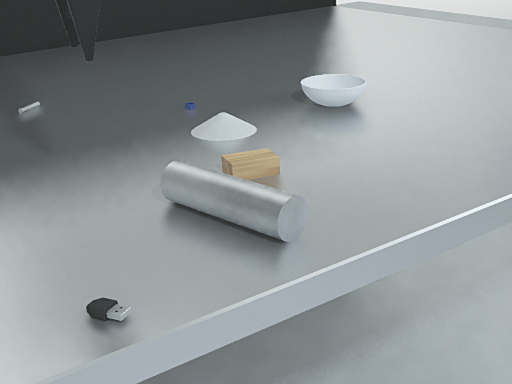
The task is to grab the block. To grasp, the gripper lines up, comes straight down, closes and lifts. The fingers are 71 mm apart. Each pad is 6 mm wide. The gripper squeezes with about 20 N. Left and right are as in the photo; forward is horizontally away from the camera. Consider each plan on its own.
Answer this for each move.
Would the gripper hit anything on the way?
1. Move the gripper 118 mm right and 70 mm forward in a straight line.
No.
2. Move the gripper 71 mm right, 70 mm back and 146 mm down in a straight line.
Yes.
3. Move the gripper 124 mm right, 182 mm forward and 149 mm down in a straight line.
Yes.
